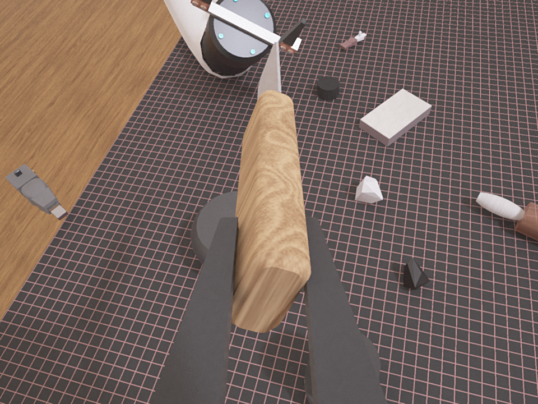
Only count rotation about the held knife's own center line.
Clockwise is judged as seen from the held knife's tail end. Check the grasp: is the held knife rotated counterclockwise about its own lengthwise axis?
no
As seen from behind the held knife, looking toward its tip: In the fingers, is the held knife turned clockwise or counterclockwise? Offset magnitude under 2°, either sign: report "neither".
clockwise
